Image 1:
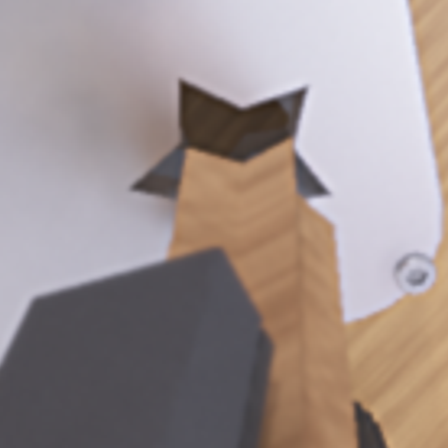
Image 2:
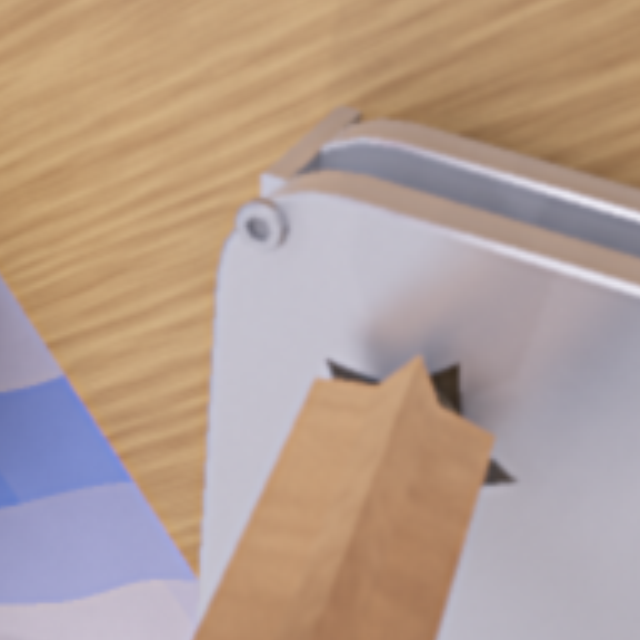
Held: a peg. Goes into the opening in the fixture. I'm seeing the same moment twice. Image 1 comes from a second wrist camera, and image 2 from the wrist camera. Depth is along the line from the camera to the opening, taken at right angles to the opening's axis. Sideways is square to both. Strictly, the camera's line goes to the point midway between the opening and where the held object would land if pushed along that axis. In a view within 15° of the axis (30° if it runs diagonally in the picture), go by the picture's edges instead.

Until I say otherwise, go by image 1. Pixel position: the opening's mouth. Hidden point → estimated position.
(235, 162)
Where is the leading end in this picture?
(249, 205)
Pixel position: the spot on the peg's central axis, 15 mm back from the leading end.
(246, 258)
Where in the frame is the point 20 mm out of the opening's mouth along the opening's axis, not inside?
(255, 239)
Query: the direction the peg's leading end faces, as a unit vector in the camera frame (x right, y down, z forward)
[-0.11, -0.33, 0.94]
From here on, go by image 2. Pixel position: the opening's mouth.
(406, 444)
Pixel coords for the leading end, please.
(401, 422)
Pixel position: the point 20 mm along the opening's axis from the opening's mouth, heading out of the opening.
(342, 547)
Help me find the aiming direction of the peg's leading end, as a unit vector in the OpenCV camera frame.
[0.21, -0.66, 0.73]
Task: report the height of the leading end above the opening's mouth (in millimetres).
2.9 mm
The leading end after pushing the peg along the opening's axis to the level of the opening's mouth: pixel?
(409, 409)
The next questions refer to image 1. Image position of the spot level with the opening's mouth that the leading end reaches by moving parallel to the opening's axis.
(246, 195)
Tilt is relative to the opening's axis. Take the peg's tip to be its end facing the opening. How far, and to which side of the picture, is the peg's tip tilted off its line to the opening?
7° to the right
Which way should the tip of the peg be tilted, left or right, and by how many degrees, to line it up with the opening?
Left, 7 degrees
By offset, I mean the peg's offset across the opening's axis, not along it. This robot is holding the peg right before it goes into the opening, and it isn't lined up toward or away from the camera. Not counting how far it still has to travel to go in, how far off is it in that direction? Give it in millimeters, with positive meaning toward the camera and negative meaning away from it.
-4.9 mm
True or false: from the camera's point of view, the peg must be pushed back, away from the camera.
False
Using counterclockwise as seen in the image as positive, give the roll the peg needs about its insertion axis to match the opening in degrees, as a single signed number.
-12
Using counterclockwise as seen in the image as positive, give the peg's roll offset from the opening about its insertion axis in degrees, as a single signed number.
12
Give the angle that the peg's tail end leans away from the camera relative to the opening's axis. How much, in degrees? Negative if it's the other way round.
-5
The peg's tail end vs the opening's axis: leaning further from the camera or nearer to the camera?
Nearer
